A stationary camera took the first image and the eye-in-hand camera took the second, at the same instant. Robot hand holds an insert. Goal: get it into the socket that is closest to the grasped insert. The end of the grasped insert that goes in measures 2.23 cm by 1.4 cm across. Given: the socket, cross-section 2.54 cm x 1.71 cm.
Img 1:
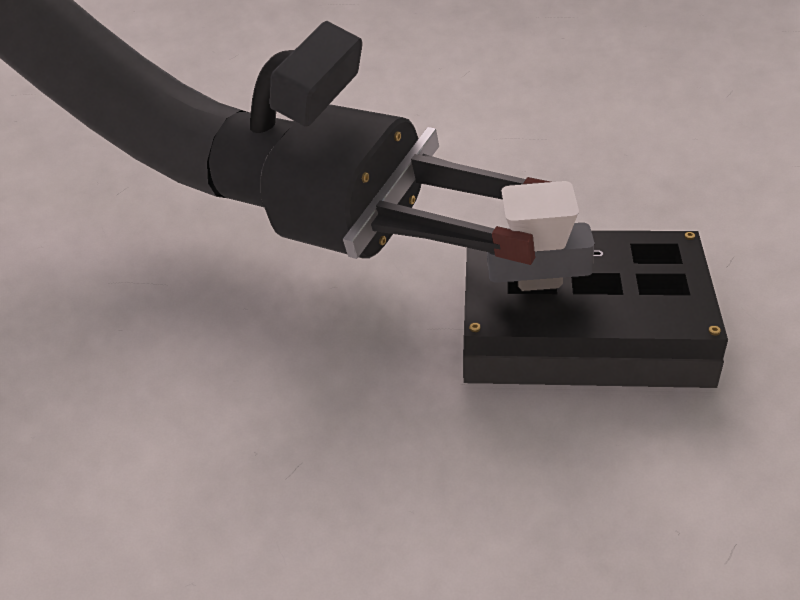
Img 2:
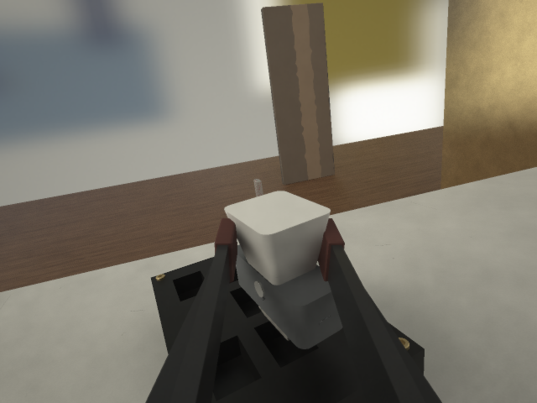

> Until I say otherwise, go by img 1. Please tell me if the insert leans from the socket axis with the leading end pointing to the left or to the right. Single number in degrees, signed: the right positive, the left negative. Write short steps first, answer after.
Leading end at [539, 282]
50 mm back along its center line: [539, 203]
If it were straight, that would be at [544, 202]
The difference has a component of 4.5 px to the left
At about 2.12 px/mm, that's 4.5 / 2.12 = 2.1 mm
Its top leans asin(2.1 / 50) = 2° that way, so its leading end points to the right
So: 2
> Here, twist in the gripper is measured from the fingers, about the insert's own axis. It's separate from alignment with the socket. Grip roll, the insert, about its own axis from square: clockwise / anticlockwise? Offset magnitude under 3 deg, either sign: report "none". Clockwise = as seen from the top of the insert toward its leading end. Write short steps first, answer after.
Across its leading end, its midline runs from [521, 283] to [557, 280]
Square in the fingers, that would run from [522, 277] to [556, 286]
So it's rolled about 30° anticlockwise
So: anticlockwise
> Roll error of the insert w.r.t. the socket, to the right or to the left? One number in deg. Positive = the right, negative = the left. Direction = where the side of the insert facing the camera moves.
5
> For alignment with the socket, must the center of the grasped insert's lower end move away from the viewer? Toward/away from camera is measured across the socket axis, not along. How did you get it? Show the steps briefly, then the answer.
Img 1: leading end at [539, 282], socket at [531, 283]
Img 2: leading end at [287, 321], socket at [284, 337]
Let g be the gap along the axis, d the offset away from img 1's camera, and s the offset to the right in img 1
s ≈ 3.7 mm
In img 1 it looks 0.8 mm out along the axis: 0.76 g + 0.65 d = 0.8
In img 2 it looks 2.1 mm across the axis (right is positive): -0.95 d - 0.32 s = 2.1
Solving: g = 4.0 mm, d = -3.5 mm
So: yes
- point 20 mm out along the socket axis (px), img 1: [533, 253]
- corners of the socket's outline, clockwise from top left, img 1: [507, 272], [555, 272], [557, 294], [507, 293]
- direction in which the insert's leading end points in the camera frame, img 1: [0.11, 0.75, 0.66]
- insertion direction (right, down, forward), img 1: [0.06, 0.75, 0.66]
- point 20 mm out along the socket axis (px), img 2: [278, 296]
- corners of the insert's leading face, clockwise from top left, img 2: [264, 315], [286, 304], [311, 327], [287, 341]
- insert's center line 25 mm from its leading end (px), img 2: [281, 271]
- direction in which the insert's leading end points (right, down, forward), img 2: [0.11, 0.93, 0.34]
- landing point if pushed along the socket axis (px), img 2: [288, 328]
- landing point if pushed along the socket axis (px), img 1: [538, 287]
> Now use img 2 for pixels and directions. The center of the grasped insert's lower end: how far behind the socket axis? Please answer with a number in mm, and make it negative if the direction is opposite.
4.6
